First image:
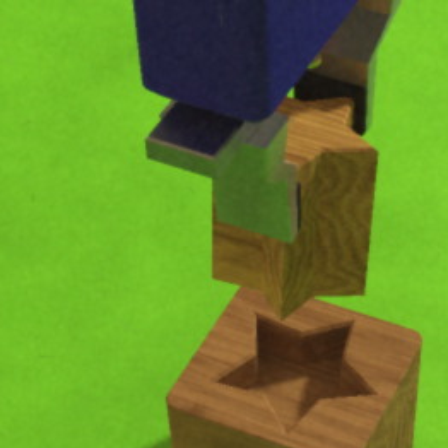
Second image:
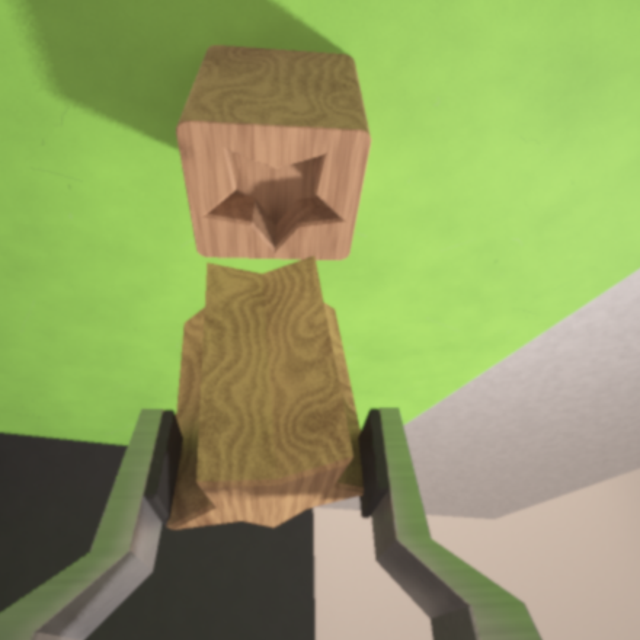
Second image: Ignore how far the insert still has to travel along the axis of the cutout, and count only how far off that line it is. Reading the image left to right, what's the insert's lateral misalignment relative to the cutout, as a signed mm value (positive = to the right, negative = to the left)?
-2 mm
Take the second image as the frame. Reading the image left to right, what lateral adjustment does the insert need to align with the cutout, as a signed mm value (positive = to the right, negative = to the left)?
+2 mm
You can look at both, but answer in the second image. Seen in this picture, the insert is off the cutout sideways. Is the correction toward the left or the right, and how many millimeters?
Toward the right, 2 mm
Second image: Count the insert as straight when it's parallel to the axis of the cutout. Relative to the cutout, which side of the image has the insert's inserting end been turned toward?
Left
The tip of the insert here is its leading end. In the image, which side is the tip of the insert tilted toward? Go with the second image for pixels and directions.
Left
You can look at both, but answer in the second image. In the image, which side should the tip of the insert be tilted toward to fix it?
Right
